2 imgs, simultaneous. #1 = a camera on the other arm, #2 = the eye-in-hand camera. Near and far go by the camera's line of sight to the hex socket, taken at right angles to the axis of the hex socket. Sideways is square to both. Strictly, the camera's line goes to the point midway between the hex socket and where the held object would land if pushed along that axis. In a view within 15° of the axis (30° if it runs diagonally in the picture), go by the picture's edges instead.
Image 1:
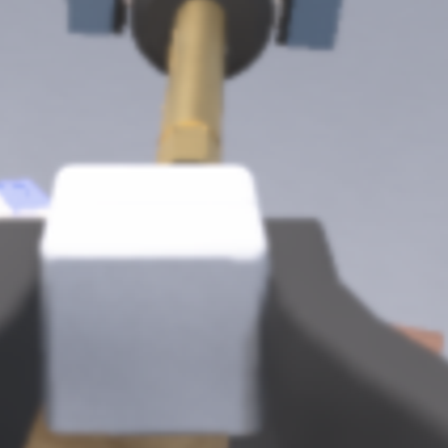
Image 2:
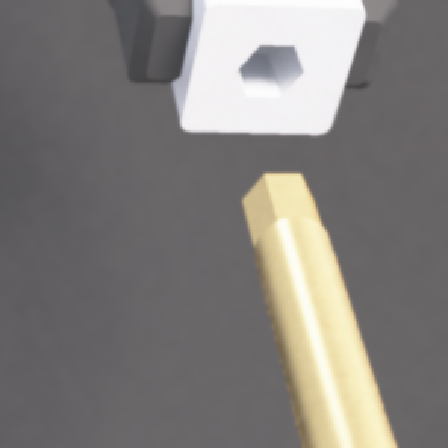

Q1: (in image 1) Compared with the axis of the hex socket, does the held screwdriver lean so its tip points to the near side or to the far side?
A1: far side
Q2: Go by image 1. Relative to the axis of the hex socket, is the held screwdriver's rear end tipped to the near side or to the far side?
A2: near side
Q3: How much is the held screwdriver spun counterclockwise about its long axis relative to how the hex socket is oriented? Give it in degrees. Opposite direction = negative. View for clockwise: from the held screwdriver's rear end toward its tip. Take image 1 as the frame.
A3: 3
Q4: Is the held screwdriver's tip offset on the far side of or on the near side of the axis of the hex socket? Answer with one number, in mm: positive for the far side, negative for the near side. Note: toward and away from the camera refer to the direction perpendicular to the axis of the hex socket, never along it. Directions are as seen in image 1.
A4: 0.2
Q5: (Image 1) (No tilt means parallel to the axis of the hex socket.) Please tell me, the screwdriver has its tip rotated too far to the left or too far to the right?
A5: Too far to the left.
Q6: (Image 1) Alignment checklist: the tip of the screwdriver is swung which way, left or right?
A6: left
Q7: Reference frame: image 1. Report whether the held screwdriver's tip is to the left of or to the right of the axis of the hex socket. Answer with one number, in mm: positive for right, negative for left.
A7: 4.0
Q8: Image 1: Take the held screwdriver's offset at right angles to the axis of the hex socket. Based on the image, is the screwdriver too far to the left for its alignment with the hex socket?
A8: No
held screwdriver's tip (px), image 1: (186, 182)
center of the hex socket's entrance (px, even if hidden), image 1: (153, 253)
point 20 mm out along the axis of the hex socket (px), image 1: (154, 194)
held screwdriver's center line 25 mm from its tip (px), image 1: (193, 110)
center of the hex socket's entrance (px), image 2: (270, 71)
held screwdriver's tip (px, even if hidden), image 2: (277, 198)
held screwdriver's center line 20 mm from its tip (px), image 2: (307, 303)
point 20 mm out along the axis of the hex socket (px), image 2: (301, 169)
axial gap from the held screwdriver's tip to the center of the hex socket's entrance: 25.3 mm
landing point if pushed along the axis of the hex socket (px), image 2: (239, 71)
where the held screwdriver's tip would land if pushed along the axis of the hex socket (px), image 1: (191, 254)
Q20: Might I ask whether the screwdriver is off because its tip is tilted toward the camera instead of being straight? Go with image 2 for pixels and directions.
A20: No
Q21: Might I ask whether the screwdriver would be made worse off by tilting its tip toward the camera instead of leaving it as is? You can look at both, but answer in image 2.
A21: No
